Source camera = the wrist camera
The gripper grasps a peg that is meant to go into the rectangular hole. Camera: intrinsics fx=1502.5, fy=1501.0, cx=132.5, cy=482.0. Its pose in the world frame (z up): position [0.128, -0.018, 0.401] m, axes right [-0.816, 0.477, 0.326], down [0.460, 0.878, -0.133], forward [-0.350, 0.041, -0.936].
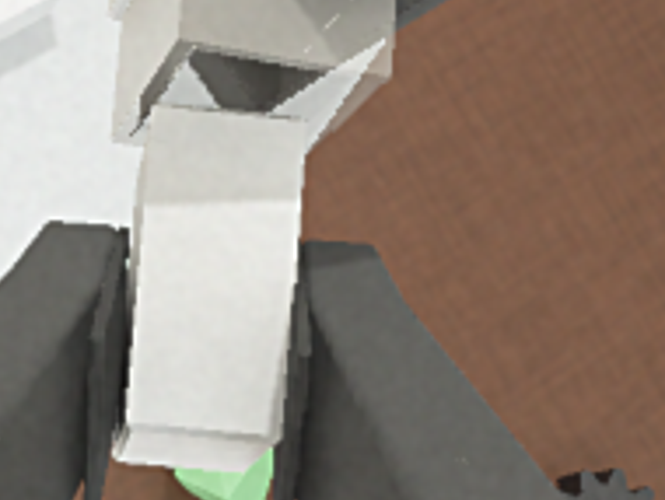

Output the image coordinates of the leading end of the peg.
(215, 147)
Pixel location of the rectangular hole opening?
(239, 112)
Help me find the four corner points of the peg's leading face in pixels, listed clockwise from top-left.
(160, 102), (298, 116), (264, 187), (143, 174)
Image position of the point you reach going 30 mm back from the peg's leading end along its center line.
(196, 393)
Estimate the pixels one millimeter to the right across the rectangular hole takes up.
8.8
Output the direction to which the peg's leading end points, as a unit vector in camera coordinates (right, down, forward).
[0.08, -0.99, 0.12]
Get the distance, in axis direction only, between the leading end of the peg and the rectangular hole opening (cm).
0.10 cm
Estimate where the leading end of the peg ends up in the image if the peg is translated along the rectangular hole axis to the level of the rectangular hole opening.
(216, 139)
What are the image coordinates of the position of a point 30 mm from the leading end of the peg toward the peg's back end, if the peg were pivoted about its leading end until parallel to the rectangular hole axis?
(196, 393)
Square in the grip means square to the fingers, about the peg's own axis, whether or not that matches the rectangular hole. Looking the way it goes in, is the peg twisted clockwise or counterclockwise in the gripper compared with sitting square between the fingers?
It's twisted clockwise in the gripper.
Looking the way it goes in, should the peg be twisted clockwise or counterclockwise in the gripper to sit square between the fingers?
It should be twisted counterclockwise in the gripper.
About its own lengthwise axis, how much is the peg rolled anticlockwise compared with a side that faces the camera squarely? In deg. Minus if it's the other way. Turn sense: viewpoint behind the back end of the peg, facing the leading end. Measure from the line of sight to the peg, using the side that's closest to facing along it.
-5
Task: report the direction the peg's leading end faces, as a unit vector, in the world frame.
[-0.57, -0.82, 0.04]
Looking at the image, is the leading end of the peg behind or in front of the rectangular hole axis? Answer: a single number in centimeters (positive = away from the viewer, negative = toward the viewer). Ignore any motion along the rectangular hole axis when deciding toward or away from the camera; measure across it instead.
0.93
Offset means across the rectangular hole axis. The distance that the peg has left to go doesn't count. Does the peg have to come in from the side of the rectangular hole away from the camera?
Yes
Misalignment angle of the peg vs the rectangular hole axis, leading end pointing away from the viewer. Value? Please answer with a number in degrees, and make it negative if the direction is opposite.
0
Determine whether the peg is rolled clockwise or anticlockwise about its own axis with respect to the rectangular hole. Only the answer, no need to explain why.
Anticlockwise
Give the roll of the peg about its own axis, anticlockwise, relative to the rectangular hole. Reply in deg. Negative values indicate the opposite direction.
9
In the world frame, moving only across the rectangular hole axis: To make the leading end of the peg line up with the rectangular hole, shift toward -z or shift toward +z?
+z
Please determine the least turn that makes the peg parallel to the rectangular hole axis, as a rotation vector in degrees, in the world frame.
[0, 0, 0]
